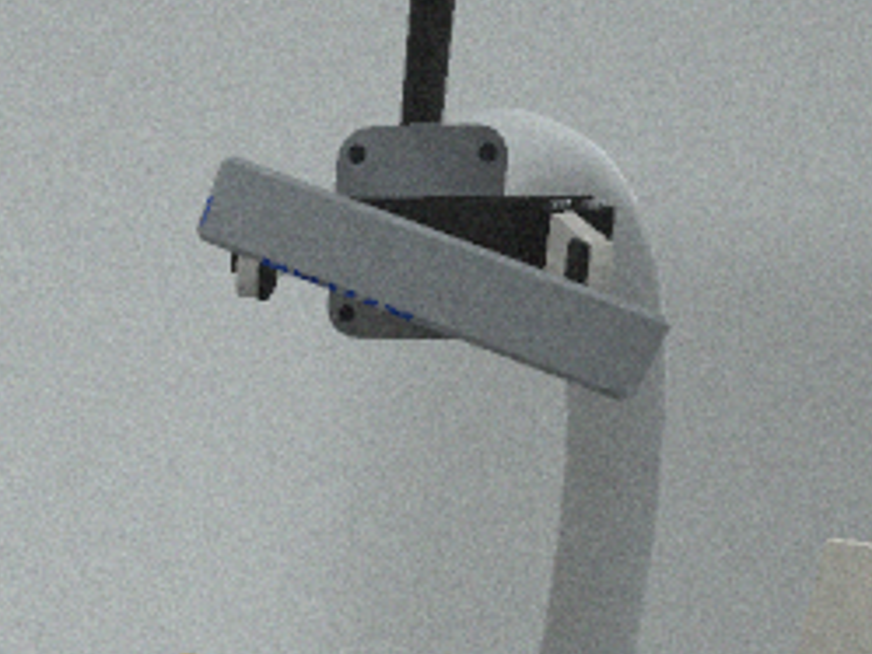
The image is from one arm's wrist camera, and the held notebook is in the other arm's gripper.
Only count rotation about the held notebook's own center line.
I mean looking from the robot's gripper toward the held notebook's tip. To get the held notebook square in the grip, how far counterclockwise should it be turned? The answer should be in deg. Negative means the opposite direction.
-20
